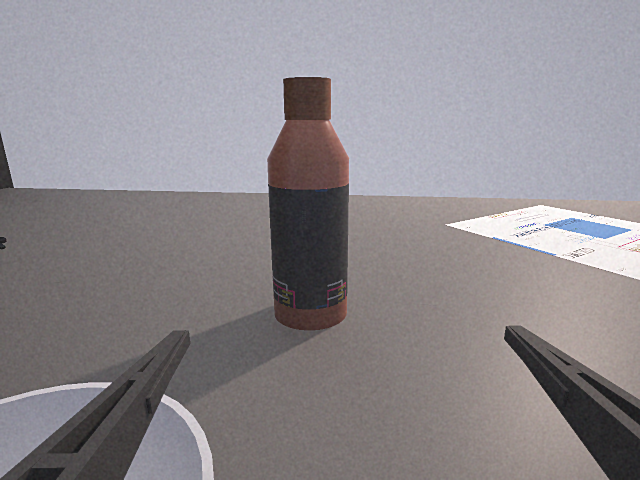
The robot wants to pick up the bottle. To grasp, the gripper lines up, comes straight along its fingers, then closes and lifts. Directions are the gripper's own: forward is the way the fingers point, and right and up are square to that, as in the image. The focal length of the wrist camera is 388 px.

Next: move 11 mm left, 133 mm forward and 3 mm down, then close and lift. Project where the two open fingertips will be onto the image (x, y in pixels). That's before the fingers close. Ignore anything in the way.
[235, 230] and [390, 228]

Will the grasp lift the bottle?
Yes
